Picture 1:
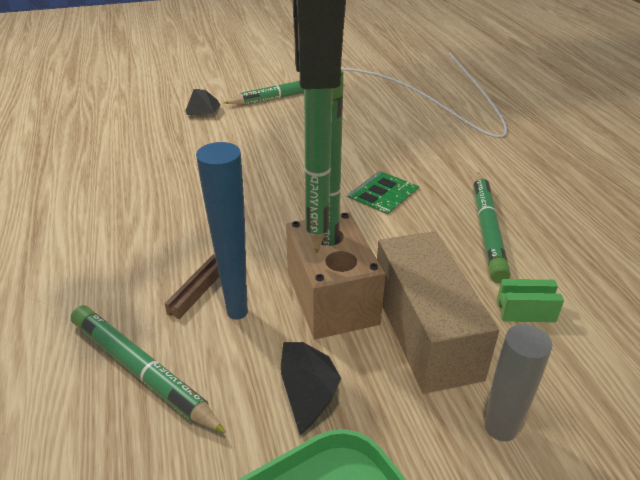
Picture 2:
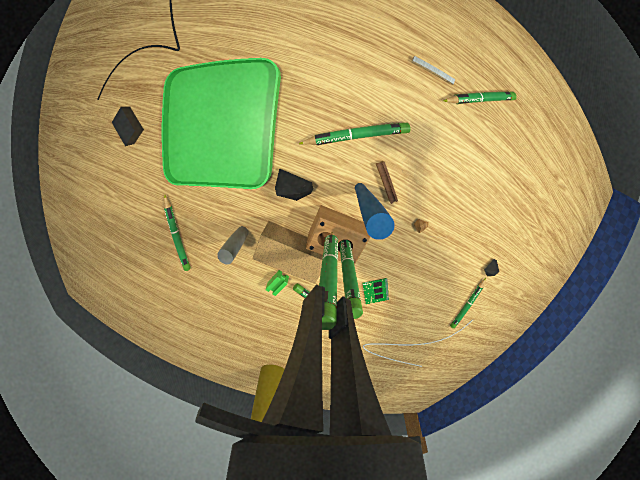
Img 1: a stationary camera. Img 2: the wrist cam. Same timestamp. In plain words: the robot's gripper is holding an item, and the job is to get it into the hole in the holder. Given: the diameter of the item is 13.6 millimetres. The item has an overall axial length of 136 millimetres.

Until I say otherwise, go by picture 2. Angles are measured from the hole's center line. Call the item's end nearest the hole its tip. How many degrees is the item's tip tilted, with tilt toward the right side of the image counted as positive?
3°
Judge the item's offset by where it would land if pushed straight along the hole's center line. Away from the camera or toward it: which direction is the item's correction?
Away from the camera.
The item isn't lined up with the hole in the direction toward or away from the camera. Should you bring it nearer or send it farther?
Farther
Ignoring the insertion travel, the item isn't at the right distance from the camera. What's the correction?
Move it farther from the camera.
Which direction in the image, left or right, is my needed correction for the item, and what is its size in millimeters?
Left, 7.7 mm
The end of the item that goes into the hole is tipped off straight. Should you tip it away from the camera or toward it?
toward
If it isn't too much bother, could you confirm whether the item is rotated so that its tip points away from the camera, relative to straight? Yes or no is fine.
Yes
